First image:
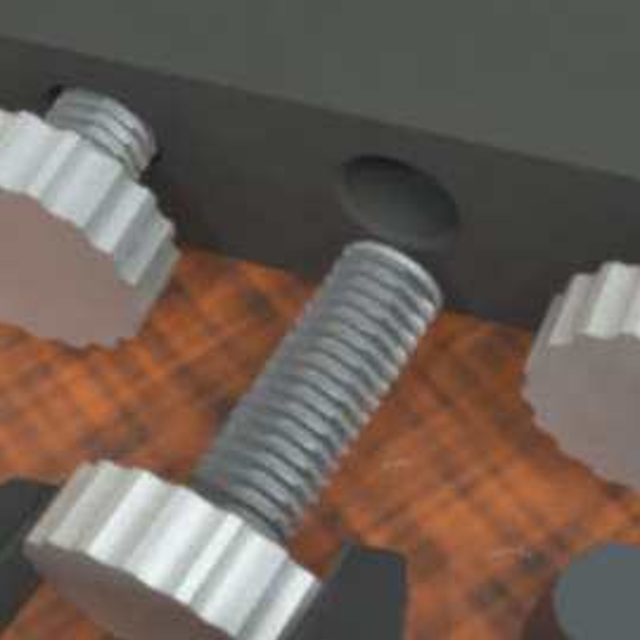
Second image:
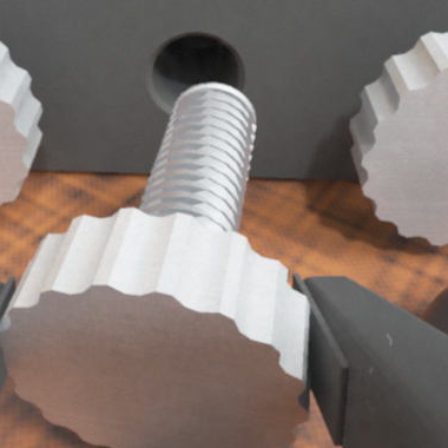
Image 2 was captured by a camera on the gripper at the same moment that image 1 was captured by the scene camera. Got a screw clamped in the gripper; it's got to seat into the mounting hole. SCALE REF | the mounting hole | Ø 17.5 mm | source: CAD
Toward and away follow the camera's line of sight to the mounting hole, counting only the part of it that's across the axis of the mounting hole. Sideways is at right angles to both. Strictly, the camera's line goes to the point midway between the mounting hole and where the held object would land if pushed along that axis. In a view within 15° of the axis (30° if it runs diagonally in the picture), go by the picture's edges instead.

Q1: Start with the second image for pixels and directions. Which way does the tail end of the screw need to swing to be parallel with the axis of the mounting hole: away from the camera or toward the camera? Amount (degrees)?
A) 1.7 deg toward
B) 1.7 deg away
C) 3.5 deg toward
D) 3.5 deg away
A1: C

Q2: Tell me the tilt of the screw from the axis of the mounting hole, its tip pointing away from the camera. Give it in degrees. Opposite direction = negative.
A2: -3.5

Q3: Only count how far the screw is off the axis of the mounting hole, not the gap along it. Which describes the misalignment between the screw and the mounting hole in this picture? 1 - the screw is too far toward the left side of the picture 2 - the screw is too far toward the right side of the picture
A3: 2

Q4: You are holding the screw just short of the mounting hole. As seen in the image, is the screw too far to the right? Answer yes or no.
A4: Yes

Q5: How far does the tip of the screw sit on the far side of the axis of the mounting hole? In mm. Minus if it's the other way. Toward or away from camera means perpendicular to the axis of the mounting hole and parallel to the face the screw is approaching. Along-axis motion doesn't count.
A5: 2.2

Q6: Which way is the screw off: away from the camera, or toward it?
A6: away

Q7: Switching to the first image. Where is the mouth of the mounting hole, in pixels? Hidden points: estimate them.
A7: (397, 203)

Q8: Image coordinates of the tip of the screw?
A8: (395, 276)

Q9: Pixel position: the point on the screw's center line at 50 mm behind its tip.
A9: (193, 576)

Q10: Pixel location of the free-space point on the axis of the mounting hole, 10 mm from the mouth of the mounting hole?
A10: (370, 255)

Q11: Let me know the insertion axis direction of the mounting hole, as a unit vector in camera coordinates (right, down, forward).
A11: [0.29, -0.77, 0.57]

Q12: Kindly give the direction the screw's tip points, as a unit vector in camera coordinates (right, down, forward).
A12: [0.43, -0.77, 0.48]

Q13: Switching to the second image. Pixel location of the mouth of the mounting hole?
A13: (195, 78)

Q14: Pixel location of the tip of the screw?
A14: (214, 117)

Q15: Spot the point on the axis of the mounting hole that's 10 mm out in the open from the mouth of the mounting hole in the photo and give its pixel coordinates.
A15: (194, 104)

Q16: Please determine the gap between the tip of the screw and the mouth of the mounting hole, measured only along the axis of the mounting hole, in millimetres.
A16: 11.0 mm

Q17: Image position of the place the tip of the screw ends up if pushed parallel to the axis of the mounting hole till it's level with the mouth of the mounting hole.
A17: (214, 88)

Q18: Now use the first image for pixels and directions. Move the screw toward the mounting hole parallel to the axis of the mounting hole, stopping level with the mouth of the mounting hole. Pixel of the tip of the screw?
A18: (424, 218)

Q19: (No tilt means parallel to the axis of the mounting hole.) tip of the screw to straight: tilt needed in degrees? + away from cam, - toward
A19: +6.8°

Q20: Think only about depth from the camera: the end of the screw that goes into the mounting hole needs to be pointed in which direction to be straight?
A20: Away from the camera

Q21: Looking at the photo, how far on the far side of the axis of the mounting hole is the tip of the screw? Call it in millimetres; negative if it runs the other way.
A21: 0.4
